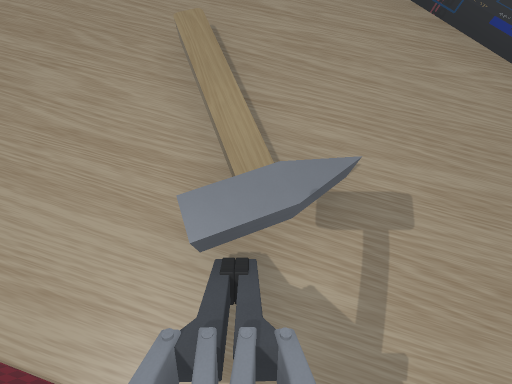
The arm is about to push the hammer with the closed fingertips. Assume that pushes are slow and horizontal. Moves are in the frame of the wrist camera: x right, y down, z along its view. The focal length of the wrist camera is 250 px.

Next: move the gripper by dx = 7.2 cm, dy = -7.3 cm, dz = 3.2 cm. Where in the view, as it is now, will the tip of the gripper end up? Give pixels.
(339, 157)

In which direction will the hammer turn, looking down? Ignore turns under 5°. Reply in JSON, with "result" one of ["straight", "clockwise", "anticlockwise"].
{"result": "anticlockwise"}

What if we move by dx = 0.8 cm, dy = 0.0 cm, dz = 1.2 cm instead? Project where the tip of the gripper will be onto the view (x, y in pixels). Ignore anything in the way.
(250, 266)

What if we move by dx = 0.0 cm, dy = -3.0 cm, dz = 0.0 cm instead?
(235, 222)

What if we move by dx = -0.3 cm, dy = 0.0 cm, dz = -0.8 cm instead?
(229, 277)

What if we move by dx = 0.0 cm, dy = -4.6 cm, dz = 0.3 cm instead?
(236, 194)
